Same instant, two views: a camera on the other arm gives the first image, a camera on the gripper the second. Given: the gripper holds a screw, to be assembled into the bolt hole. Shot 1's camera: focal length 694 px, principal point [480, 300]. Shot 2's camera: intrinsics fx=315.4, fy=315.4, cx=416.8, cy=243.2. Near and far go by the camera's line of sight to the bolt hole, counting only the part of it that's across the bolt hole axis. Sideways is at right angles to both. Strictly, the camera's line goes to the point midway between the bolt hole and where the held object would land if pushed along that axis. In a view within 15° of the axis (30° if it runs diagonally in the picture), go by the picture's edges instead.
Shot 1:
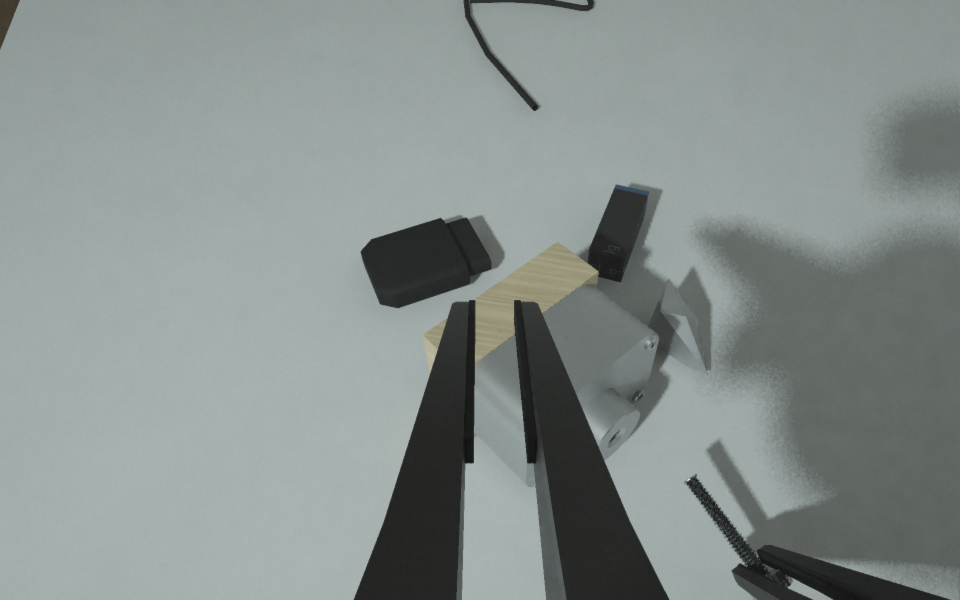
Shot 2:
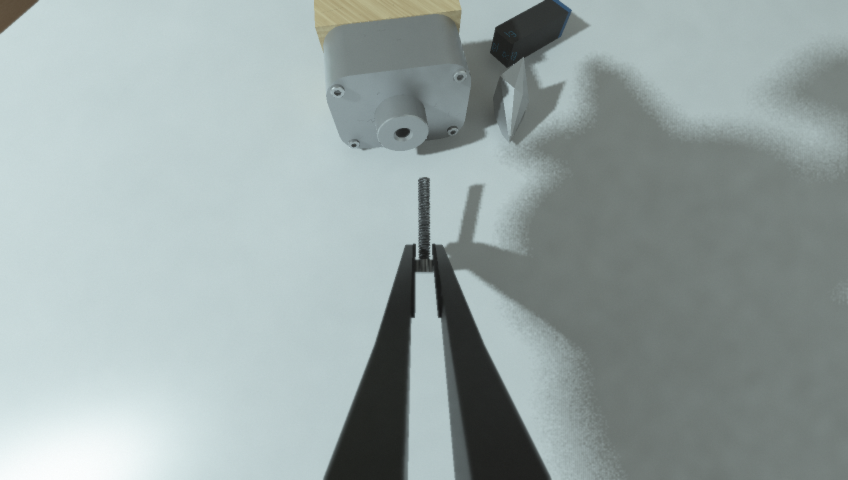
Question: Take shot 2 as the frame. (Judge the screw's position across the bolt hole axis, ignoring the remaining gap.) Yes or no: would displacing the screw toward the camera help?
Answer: No
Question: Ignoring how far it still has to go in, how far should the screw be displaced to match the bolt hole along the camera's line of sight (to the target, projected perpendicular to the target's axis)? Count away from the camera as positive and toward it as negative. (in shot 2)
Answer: +1.0 mm
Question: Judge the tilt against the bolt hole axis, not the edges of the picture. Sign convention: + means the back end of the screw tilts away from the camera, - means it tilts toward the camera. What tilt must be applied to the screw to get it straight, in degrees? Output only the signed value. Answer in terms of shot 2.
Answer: -12
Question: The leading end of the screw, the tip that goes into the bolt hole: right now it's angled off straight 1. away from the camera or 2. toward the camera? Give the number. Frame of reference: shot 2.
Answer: 2
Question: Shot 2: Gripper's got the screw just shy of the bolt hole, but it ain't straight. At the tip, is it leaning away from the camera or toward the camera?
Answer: Toward
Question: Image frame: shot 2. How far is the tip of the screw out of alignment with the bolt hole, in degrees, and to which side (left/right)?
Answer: 9 degrees, right
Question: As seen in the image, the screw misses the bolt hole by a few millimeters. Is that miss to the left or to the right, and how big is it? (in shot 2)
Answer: To the right, 5.3 mm
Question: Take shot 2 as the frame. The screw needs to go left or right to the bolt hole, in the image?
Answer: Left
